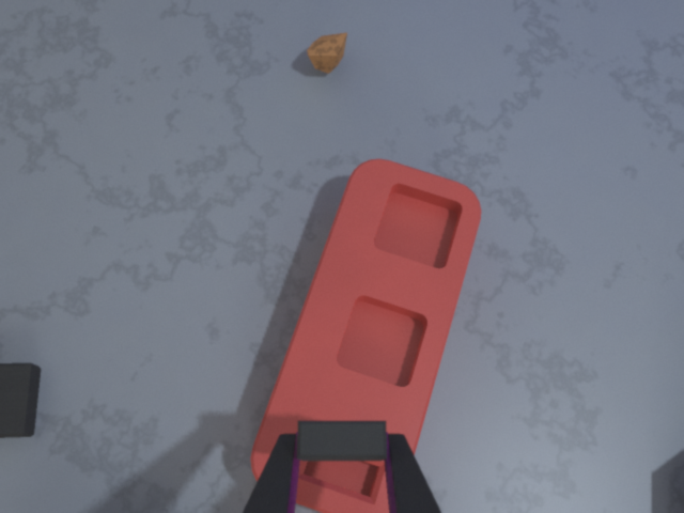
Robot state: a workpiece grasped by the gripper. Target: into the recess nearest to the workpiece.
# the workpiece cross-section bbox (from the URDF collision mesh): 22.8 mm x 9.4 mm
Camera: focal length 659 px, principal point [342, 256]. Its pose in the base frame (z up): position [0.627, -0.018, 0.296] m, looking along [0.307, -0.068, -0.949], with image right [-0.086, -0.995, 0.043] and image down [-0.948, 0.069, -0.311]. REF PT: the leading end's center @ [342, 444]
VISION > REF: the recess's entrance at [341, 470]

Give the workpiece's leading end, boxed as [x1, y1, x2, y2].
[305, 430, 378, 457]
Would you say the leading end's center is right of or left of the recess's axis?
Left
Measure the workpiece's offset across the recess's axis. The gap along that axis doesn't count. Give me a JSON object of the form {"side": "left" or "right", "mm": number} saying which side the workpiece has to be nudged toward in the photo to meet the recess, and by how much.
{"side": "right", "mm": 1}
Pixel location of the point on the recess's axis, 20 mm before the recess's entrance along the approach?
[344, 470]
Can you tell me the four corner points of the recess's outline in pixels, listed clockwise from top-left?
[313, 443], [380, 466], [371, 497], [303, 473]
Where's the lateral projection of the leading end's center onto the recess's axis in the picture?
[346, 469]
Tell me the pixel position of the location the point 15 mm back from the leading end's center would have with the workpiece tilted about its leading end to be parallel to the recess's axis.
[344, 441]
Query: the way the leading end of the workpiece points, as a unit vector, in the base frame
[-0.01, -0.04, -1.00]
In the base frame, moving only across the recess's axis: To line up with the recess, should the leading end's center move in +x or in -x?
-x
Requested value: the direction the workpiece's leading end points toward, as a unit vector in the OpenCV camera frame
[0.00, 0.32, 0.95]
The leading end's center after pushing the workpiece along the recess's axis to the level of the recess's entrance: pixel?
[338, 447]
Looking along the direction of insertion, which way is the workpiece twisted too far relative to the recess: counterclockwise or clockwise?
counterclockwise
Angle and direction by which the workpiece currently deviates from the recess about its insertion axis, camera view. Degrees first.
18.2° counterclockwise
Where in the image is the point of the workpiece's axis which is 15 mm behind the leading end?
[342, 441]
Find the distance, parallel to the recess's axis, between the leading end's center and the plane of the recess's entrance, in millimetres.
Hard to tell when looking along the axis: probably 22 to 46 mm. A look from the side would settle it.
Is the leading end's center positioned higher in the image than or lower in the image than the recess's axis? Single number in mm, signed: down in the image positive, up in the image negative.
-7
